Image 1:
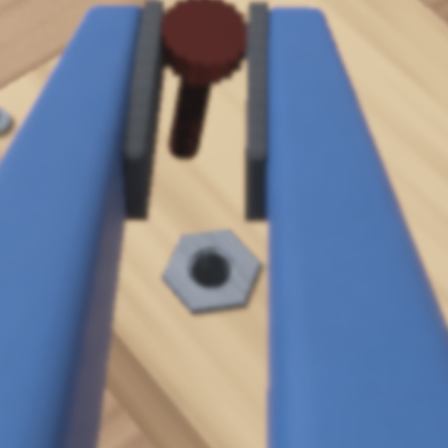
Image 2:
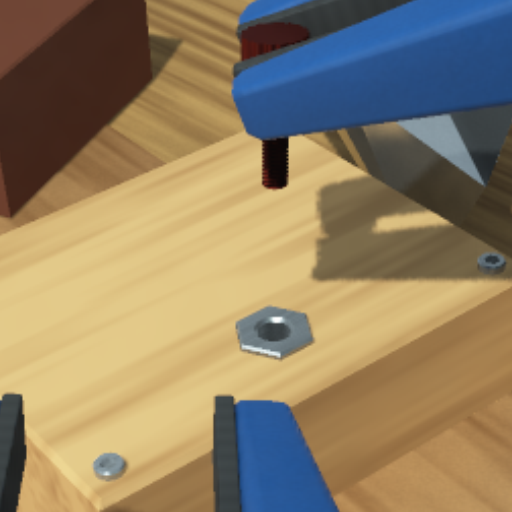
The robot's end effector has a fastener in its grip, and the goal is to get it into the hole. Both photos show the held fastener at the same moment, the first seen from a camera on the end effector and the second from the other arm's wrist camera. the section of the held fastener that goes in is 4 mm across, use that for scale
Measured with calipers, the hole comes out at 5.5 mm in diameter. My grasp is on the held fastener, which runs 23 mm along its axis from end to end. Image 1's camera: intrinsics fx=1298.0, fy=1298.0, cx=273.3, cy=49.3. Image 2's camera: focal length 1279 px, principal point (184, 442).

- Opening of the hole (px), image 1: (211, 268)
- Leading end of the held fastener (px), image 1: (183, 147)
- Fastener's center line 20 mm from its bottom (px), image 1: (202, 44)
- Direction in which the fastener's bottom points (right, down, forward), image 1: [-0.16, 0.61, 0.78]
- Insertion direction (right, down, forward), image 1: [-0.04, 0.62, 0.78]
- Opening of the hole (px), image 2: (274, 328)
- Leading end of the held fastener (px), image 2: (275, 184)
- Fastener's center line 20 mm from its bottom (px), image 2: (275, 52)
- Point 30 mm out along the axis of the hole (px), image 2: (271, 172)
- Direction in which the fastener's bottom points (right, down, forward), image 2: [0.04, 0.81, 0.59]
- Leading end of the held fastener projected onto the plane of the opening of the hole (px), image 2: (277, 341)
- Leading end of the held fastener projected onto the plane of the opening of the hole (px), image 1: (186, 272)

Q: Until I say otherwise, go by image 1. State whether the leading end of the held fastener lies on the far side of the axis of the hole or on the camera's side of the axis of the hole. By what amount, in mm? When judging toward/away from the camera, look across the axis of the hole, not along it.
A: Camera's side, 1 mm

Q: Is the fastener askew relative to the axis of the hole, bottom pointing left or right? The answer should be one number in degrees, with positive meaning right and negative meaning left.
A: -6.8

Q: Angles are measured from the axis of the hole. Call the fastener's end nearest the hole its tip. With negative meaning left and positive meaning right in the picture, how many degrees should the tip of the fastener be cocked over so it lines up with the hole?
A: 6.8°

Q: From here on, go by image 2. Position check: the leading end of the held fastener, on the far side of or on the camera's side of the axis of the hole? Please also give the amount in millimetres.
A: Camera's side, 3 mm

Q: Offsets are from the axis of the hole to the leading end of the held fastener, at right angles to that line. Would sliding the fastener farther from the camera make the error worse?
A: No
